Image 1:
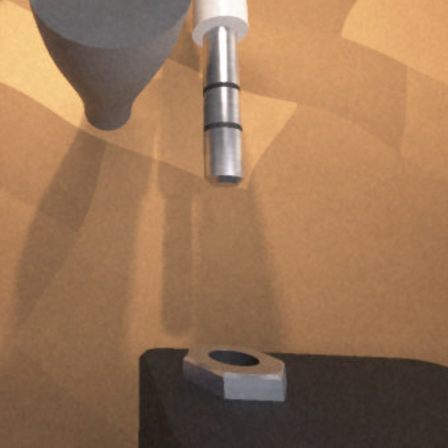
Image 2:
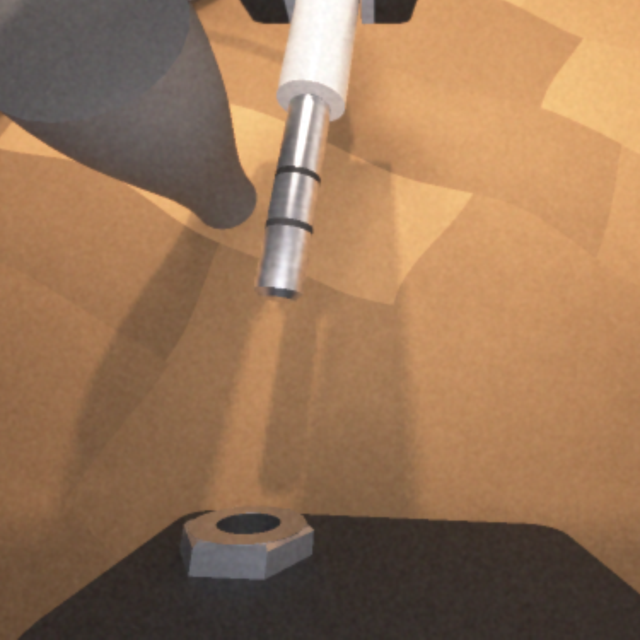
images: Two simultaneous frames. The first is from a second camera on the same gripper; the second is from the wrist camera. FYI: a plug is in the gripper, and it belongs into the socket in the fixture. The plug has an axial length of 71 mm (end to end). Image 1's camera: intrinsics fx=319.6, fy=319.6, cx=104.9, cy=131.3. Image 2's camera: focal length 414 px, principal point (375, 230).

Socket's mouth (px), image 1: (233, 357)
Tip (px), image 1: (224, 184)
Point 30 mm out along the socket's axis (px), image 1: (216, 155)
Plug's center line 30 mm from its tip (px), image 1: (219, 33)
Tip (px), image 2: (277, 299)
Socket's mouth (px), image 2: (249, 523)
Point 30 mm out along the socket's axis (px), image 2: (279, 260)
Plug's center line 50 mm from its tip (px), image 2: (328, 3)
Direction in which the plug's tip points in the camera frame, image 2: [-0.09, 0.94, -0.33]
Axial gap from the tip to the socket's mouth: 0.0247 m
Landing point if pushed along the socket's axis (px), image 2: (250, 526)
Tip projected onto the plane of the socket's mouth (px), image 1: (239, 360)
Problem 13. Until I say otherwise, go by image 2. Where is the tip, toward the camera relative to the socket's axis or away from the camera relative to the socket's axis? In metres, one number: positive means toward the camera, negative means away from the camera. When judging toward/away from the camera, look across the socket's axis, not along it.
0.0010
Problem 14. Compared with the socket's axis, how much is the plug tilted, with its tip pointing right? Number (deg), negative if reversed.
-3
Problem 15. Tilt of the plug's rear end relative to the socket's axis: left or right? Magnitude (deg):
Right, 3°
